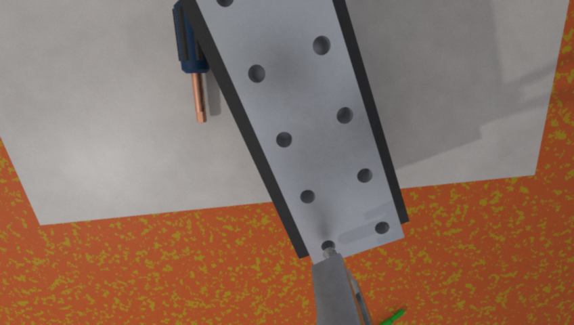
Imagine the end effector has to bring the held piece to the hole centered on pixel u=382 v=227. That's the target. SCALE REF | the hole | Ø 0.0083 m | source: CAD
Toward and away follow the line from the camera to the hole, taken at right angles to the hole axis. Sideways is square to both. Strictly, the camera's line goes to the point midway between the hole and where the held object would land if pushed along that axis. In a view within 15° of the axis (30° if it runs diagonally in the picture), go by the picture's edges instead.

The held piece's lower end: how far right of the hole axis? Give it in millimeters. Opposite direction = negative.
-32.8

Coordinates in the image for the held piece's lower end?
[329, 253]

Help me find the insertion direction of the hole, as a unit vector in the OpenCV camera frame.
[0.00, -0.33, 0.95]

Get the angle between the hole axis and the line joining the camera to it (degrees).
36

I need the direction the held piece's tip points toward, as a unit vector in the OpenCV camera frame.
[-0.04, -0.22, 0.97]

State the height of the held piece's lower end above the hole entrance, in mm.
8.9

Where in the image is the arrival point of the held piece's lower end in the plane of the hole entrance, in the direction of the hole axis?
[326, 244]
